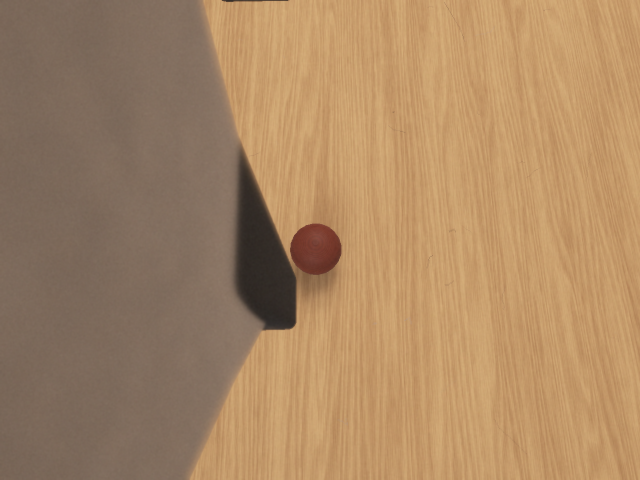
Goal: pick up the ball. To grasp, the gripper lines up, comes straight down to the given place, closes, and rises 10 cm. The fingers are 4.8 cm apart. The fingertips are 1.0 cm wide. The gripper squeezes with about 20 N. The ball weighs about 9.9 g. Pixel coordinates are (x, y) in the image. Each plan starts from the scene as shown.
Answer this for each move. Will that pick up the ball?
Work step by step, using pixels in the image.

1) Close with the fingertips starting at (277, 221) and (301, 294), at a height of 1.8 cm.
Way in: clear.
The fingers overlap it by 0.7 cm from their tips.
They only catch its edge, so the first finger pushes it aside.
Answer: No

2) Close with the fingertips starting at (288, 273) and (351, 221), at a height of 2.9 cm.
Way in: clear.
The fingers overlap it by 0.2 cm from their tips.
They meet a corner or a slope.
That's too steep for friction to hold.
Answer: No

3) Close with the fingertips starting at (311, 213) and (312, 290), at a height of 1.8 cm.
Way in: clear.
The fingers overlap it by 1.4 cm from their tips.
Width at the pads: 3.0 cm
Once gripped, the pads press on it about 10° from head-on.
Weight: about 9.9 g
Center of mass: (315, 249), 0.2 cm horizontally from the middle of where it's gripped
The pads can hold that.
Answer: Yes

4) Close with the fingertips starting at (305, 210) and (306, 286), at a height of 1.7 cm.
Way in: clear.
The fingers overlap it by 1.4 cm from their tips.
Width at the pads: 3.0 cm
Once gripped, the pads press on it about 10° from head-on.
Weight: about 9.9 g
Center of mass: (315, 249), 0.6 cm horizontally from the middle of where it's gripped
The pads can hold that.
Answer: Yes
